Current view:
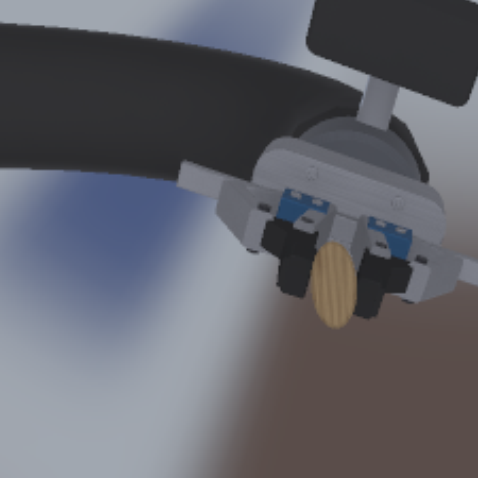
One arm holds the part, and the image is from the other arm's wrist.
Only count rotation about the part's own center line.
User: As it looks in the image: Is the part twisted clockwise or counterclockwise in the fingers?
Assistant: counterclockwise
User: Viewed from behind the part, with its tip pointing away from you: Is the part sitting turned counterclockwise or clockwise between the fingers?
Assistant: clockwise
